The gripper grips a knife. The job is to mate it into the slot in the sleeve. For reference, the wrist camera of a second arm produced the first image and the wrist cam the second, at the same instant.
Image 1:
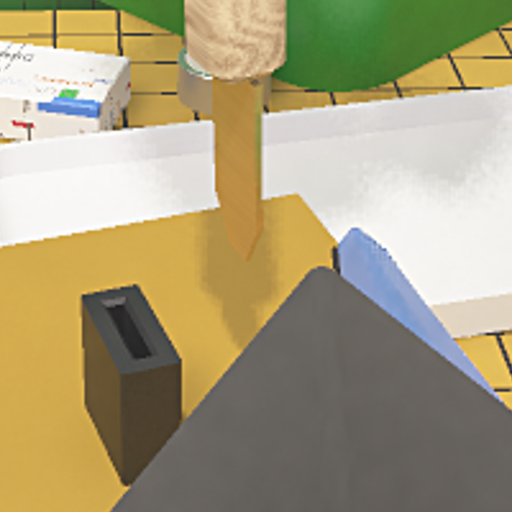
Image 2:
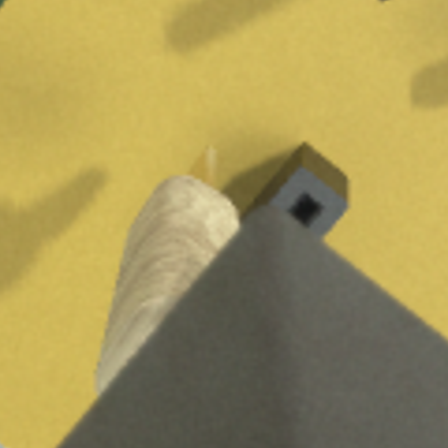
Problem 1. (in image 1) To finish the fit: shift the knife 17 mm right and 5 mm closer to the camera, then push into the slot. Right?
No. That move goes the wrong way. Swing the knife's rear end 3° right and 2° farther from the camera, pivoting on its leading end. Twist it 6° clockwise, as seen from its rear end. Shift the knife 17 mm left and 5 mm closer to the camera. Then push it straight in.
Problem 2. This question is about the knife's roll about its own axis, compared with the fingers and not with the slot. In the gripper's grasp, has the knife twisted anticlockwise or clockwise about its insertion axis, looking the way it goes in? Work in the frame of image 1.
Anticlockwise
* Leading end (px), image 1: [239, 252]
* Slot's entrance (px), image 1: [129, 327]
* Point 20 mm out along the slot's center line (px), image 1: [127, 221]
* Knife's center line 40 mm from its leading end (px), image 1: [235, 24]
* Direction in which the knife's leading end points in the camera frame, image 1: [0.01, 0.80, 0.60]
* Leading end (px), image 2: [187, 176]
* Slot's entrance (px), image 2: [280, 239]
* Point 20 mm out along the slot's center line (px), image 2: [276, 269]
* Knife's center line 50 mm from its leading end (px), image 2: [179, 260]
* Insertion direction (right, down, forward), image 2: [0.08, -0.21, 0.97]
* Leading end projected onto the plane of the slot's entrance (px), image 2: [193, 162]
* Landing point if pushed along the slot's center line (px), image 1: [237, 308]
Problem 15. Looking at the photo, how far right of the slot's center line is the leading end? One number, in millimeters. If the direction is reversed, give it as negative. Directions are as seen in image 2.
-14
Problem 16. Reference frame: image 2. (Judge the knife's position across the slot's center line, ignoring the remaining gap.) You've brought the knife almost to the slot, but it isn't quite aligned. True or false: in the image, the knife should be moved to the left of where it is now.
False
